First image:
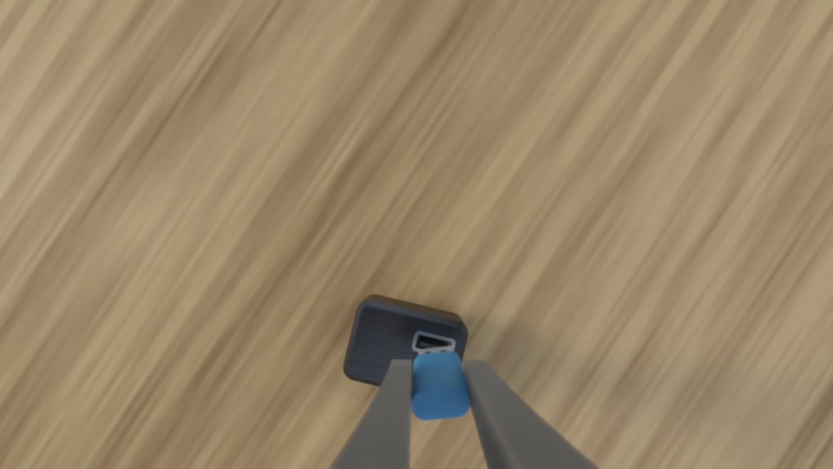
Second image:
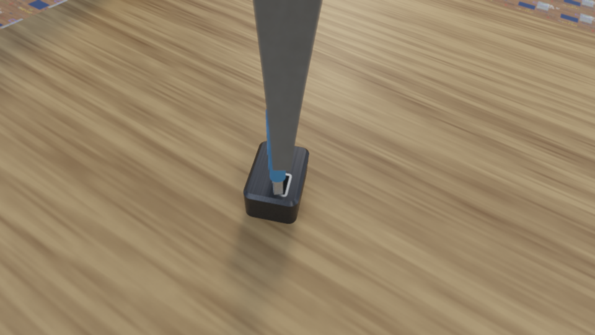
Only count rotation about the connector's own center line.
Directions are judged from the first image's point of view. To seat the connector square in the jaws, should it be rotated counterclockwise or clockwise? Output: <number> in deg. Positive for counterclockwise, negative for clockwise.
-6.4
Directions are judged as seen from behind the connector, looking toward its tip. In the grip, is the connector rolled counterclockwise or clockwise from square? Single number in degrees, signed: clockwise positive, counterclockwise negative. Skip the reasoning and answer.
-6.4
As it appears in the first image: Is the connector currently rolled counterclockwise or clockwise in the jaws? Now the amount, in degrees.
6.4° counterclockwise
